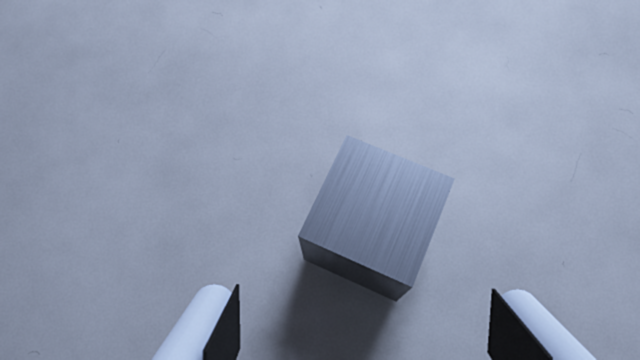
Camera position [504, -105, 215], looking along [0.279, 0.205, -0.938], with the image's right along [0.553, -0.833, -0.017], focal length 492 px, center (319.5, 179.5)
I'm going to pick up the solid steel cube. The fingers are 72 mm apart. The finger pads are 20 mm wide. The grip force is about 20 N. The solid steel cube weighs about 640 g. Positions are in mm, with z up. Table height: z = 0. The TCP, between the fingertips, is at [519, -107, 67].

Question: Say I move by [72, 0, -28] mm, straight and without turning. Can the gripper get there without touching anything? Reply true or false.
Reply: false

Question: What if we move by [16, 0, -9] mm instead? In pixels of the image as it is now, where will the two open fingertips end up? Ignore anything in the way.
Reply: [274, 276] and [503, 279]
